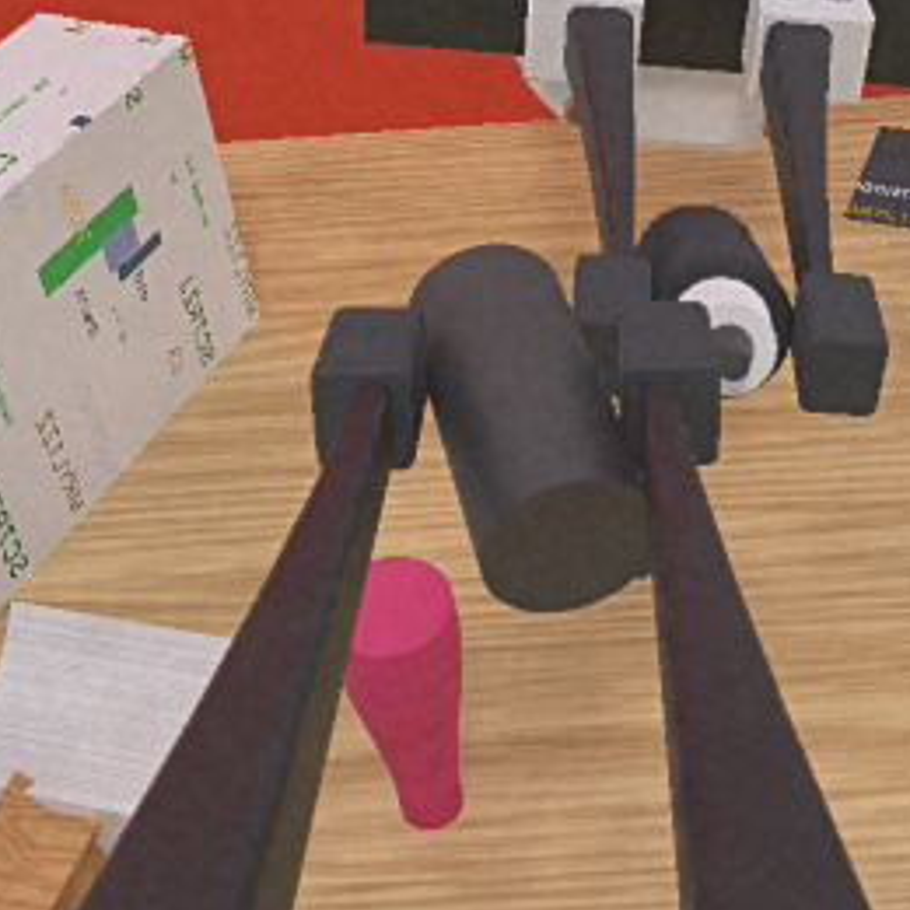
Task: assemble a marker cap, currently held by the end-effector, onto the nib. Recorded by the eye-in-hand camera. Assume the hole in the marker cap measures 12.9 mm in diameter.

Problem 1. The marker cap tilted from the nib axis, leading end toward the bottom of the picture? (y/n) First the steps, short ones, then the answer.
Leading end at (484, 306)
30 mm back along its center line: (562, 523)
If it were straight, that would be at (462, 389)
The difference has a component of 149.8 px toward the bottom of the picture
At about 11.75 px/mm, that's 149.8 / 11.75 = 12.7 mm
Its tail end leans asin(12.7 / 30) = 25° that way, so its leading end points toward the top of the picture
Answer: no
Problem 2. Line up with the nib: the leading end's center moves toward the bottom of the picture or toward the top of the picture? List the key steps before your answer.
Leading end at (484, 306), nib at (734, 365)
Gap along the axis ≈ 3.8 mm
Pushed straight on, it lands at (486, 298)
Its miss has a component of 67.9 px toward the top of the picture
Scale that way ≈ 9.69 px/mm
Offset = 67.9 / 9.69 = 7.0 mm
Answer: down
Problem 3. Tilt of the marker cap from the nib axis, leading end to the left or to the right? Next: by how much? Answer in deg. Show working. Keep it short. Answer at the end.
Leading end at (484, 306)
30 mm back along its center line: (562, 523)
If it were straight, that would be at (462, 389)
The difference has a component of 96.3 px to the right
At about 12.33 px/mm, that's 96.3 / 12.33 = 7.8 mm
Its tail end leans asin(7.8 / 30) = 15° that way, so its leading end points to the left
Answer: left, 15°
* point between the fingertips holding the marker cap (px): (521, 351)
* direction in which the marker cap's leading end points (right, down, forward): [-0.27, -0.62, 0.74]
